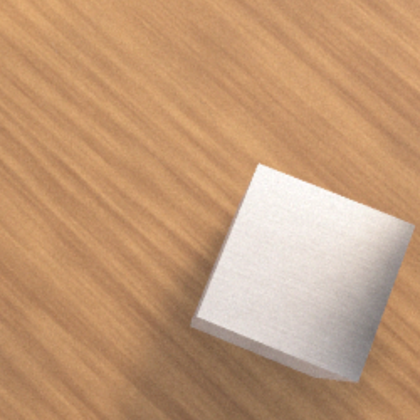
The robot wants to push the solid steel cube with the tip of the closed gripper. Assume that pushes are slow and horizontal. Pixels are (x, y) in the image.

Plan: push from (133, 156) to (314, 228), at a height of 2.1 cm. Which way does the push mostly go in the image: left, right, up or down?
right

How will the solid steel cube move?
It slides, and turns clockwise by about 30° (seen from above).
